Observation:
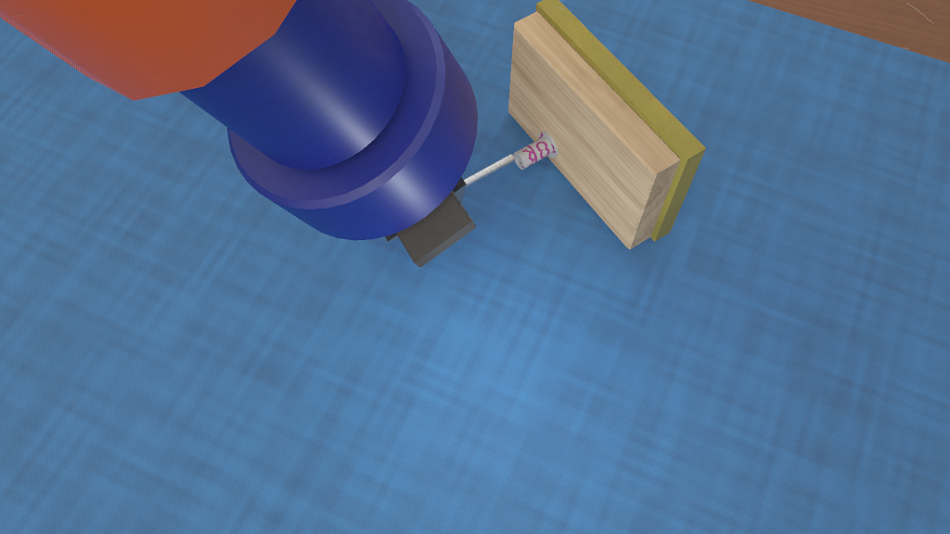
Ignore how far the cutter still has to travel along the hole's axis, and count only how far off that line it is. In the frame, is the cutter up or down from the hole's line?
It's up from the line in the frame.
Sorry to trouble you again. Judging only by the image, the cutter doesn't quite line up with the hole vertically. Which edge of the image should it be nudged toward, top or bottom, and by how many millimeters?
Bottom, 2.4 mm
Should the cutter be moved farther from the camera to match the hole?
Yes
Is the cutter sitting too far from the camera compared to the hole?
No
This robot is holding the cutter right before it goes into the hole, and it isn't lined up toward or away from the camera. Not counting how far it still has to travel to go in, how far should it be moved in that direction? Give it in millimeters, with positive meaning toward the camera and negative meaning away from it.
-1.7 mm
